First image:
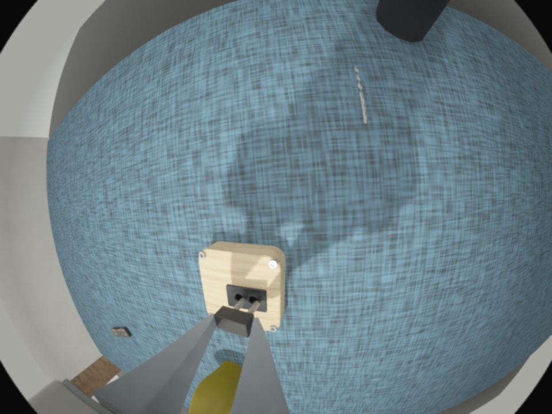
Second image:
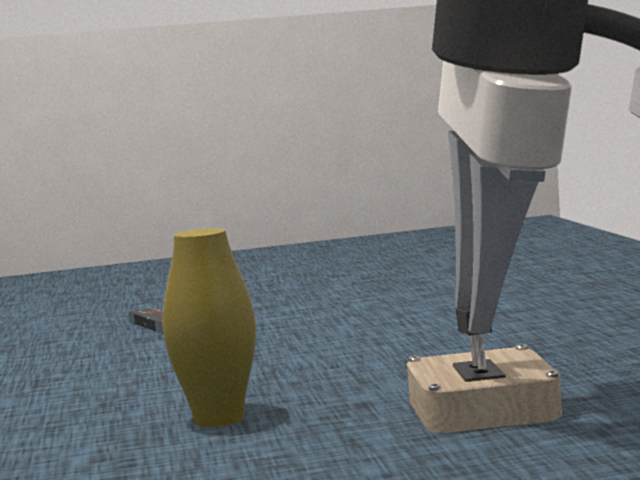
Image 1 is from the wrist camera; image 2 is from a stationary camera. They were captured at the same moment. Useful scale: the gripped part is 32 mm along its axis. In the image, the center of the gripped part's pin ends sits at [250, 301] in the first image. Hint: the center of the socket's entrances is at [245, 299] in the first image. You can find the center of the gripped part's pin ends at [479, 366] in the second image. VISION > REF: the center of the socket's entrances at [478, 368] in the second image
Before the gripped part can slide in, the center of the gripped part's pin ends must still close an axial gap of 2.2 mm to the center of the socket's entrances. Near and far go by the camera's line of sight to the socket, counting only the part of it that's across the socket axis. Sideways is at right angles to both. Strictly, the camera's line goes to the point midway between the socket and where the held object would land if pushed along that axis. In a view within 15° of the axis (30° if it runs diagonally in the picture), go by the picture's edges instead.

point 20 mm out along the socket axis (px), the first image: [236, 313]
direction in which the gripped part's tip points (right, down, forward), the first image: [0.32, -0.16, 0.93]
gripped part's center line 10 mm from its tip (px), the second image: [477, 348]
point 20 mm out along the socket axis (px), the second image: [476, 333]
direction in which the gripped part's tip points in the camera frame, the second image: [0.14, 0.99, 0.03]
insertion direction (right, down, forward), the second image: [0.08, 0.98, 0.15]
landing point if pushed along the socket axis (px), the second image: [480, 370]
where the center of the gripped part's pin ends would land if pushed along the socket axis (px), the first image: [251, 300]
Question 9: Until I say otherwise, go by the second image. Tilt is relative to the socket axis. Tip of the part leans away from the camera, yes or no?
No
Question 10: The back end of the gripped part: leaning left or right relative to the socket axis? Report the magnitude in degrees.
3.9 degrees left
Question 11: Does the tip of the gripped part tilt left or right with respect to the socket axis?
right
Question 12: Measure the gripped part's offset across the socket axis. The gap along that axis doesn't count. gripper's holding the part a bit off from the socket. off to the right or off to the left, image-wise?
to the right
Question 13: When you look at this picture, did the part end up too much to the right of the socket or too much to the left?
right
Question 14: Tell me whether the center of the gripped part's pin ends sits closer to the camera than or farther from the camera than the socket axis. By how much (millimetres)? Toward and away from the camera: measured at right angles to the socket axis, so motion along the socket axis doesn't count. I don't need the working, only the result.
4.4 mm closer
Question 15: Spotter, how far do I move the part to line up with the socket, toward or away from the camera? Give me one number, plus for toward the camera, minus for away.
-4.4 mm
